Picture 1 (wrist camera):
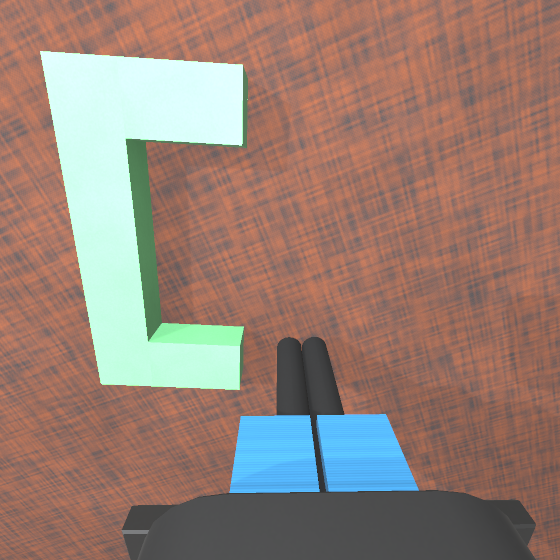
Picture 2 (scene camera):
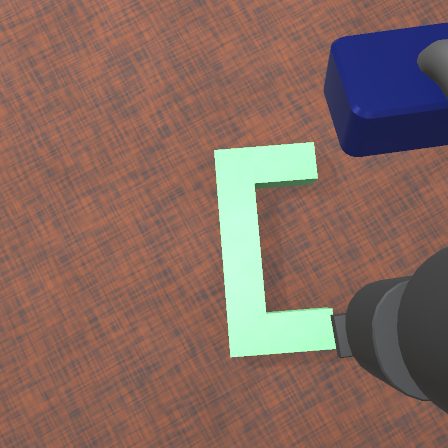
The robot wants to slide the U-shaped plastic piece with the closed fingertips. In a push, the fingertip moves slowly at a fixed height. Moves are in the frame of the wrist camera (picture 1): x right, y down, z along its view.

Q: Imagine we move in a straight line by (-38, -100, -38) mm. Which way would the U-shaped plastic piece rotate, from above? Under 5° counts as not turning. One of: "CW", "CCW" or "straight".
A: CCW

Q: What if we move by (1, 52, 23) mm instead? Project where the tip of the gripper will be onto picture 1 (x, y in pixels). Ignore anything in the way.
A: (300, 434)

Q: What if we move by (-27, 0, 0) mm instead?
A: (244, 350)

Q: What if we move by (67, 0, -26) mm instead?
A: (476, 365)

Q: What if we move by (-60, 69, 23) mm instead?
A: (189, 465)
